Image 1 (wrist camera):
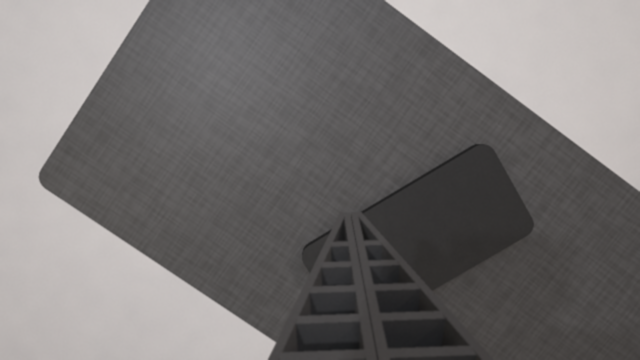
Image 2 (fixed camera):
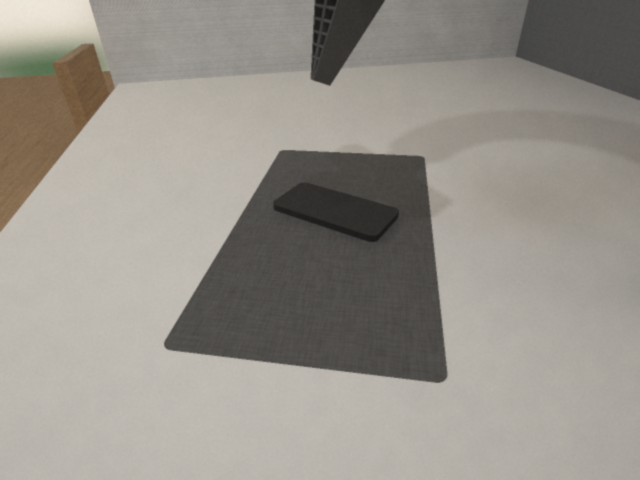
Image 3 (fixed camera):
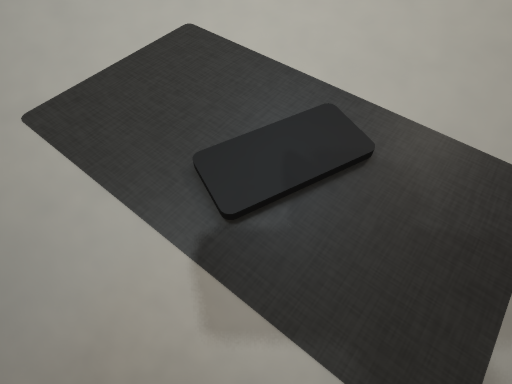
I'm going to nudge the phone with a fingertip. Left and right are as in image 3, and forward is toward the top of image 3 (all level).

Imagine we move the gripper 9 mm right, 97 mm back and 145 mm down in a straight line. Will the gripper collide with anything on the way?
No.
